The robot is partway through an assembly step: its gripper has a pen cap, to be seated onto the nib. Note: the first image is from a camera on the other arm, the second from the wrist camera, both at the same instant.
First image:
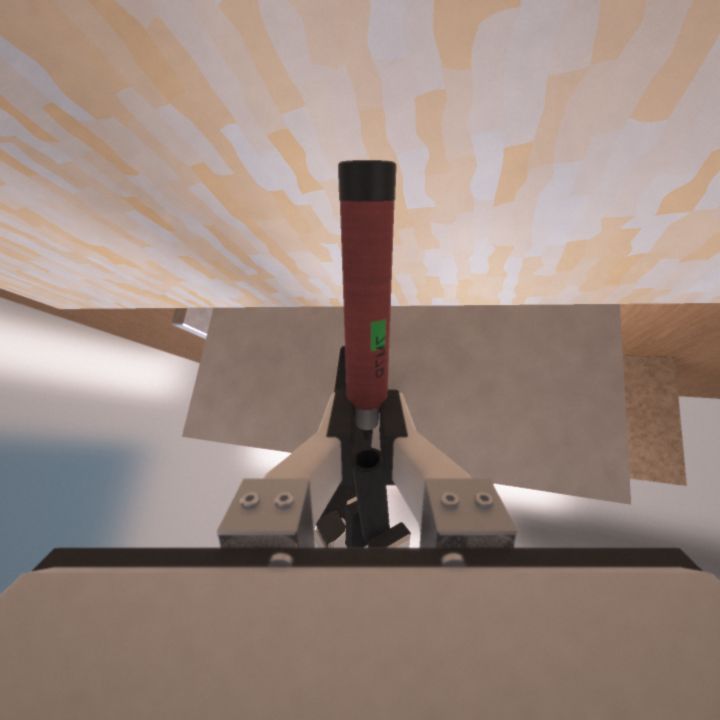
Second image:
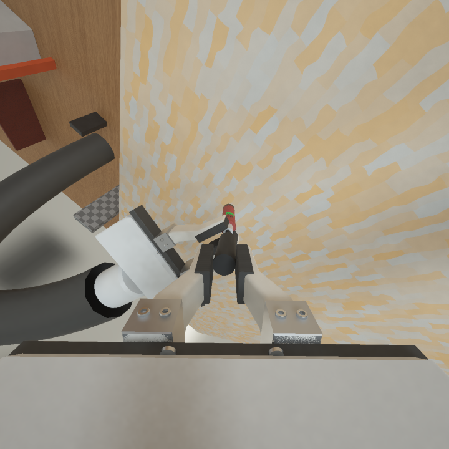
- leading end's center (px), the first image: (367, 458)
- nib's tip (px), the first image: (367, 437)
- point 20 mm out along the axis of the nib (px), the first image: (367, 470)
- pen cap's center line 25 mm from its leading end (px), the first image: (371, 495)
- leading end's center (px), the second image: (227, 240)
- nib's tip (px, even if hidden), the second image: (227, 235)
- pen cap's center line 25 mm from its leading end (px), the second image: (226, 249)
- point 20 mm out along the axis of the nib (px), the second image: (227, 243)
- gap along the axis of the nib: 12.8 mm
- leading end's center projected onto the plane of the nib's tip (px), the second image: (227, 234)
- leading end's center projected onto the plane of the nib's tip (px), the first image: (367, 437)
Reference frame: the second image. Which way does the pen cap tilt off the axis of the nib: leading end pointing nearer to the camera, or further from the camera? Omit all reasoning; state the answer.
further
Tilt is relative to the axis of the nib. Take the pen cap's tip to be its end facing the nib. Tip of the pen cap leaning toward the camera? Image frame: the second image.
No
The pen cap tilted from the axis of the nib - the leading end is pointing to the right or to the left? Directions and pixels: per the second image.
right
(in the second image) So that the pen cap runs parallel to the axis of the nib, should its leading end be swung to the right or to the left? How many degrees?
left, 2 degrees
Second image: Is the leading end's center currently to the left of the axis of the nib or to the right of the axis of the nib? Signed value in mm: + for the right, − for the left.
0.0
